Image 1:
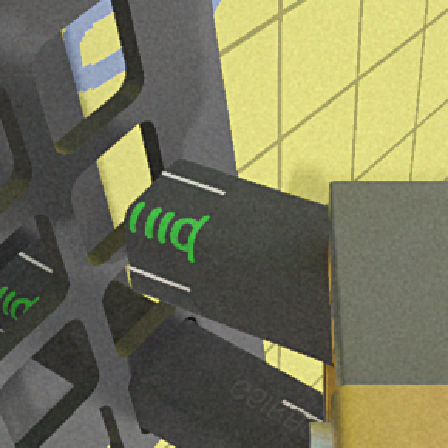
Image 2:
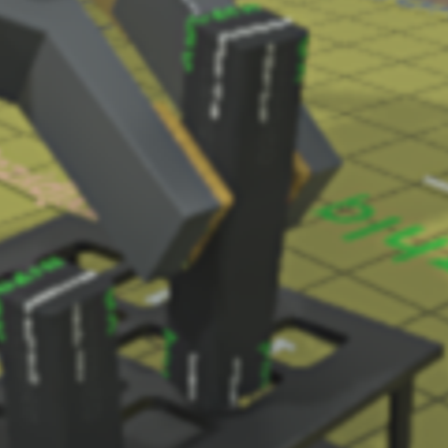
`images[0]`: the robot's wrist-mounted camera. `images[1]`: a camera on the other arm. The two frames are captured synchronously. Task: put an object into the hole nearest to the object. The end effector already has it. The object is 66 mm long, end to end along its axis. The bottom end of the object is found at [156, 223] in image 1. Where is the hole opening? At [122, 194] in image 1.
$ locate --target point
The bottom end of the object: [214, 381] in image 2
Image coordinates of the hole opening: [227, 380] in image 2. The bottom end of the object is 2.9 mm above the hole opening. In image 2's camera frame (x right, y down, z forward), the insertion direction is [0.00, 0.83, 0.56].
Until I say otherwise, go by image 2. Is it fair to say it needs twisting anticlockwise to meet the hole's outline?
Yes

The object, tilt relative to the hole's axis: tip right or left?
left

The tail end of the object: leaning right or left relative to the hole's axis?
right

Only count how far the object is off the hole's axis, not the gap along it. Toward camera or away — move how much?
5.5 mm away from the camera.

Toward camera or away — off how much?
5.5 mm toward the camera.

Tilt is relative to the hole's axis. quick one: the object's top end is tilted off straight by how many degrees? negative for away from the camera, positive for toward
+6°
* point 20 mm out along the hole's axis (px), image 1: [245, 255]
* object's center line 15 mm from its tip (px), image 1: [256, 259]
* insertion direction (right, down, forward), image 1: [-0.80, -0.38, 0.46]
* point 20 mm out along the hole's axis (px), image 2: [225, 279]
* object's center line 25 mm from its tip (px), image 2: [226, 258]
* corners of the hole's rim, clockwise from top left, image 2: [165, 383], [223, 350], [289, 377], [232, 412]
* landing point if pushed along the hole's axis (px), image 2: [215, 396]
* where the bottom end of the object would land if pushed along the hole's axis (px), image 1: [139, 215]

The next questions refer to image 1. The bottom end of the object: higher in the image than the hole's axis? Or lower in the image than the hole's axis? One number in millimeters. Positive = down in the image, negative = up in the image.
1.5
